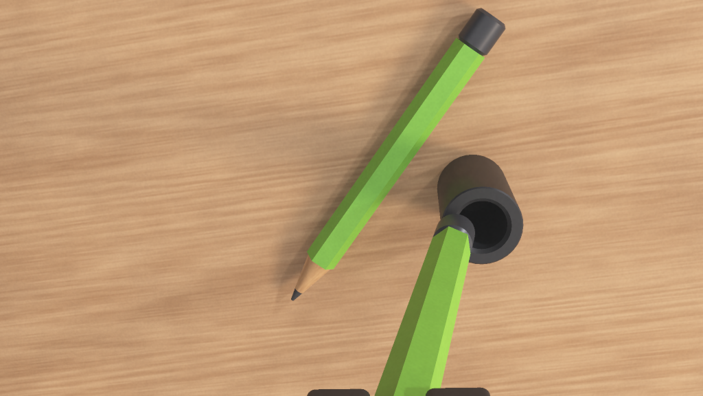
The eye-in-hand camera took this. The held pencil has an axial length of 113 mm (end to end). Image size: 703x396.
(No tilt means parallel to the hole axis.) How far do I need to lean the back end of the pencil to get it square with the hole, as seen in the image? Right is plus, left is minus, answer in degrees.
8.5°

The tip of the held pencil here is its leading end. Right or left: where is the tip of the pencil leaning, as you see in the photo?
right

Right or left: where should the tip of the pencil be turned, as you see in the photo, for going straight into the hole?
left

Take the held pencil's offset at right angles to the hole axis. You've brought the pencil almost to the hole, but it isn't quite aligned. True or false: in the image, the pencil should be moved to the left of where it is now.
False
